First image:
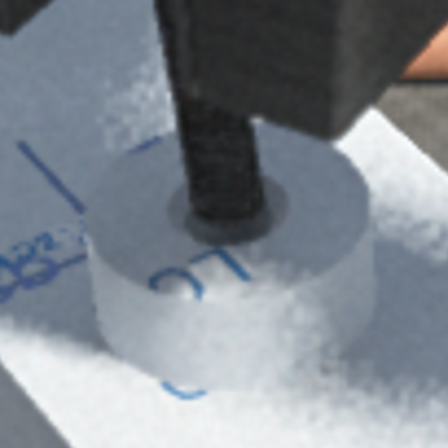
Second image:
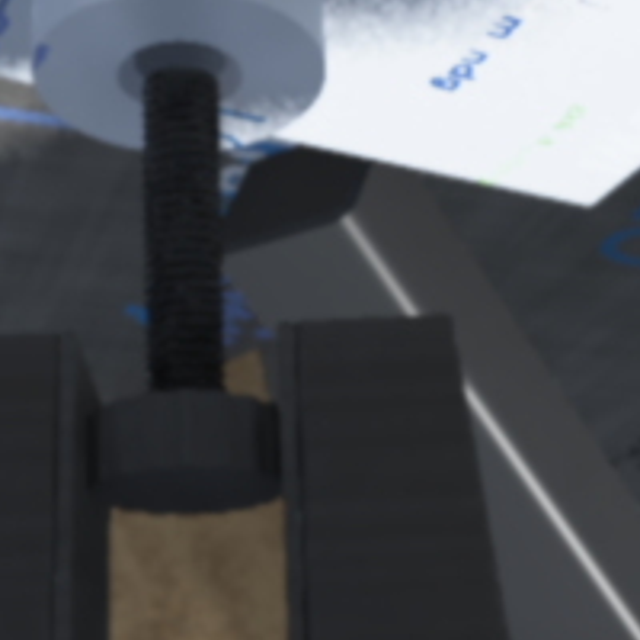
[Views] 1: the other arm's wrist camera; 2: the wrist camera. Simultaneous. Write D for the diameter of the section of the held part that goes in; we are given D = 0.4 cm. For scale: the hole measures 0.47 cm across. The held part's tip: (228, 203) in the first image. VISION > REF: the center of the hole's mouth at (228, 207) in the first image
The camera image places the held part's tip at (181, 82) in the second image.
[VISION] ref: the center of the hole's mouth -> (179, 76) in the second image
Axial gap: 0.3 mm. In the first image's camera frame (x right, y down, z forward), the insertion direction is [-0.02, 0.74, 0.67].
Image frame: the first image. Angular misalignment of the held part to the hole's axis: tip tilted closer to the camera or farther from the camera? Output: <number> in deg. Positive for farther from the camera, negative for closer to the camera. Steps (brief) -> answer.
Tip at (228, 203)
10 mm back along its center line: (204, 56)
If it were straight, that would be at (214, 46)
The difference has a component of 8.9 px closer to the camera
At about 11.75 px/mm, that's 8.9 / 11.75 = 0.8 mm
Its back end leans asin(0.8 / 10) = 5° that way, so its tip points farther from the camera
So: 5
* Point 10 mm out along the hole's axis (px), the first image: (214, 50)
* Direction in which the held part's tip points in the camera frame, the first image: [0.03, 0.68, 0.73]
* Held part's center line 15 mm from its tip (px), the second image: (185, 364)
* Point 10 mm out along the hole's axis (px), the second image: (181, 253)
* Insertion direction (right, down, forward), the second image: [-0.03, -0.92, 0.39]
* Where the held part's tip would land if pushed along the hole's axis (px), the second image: (180, 77)
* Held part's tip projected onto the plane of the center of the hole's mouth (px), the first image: (228, 208)
